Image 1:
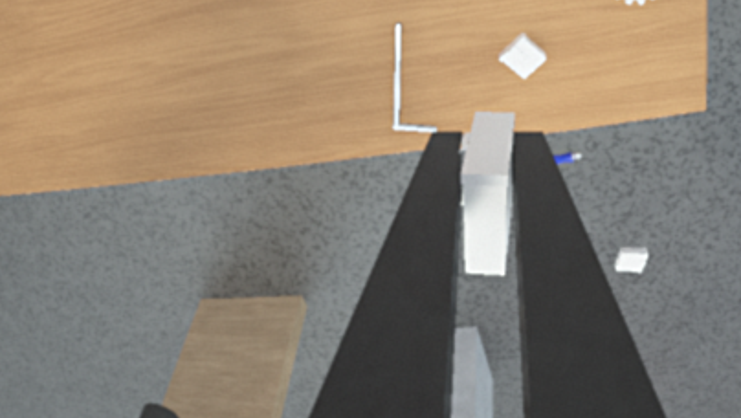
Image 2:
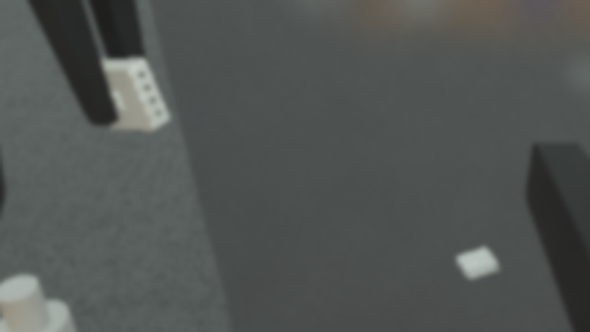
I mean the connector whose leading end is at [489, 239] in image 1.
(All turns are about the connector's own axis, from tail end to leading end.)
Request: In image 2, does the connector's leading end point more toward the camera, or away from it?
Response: toward
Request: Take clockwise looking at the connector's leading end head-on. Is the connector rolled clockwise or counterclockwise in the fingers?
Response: counterclockwise
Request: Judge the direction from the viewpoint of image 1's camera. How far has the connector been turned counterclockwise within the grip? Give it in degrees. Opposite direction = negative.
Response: -5
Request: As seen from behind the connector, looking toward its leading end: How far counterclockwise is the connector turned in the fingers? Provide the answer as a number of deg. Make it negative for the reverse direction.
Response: -5
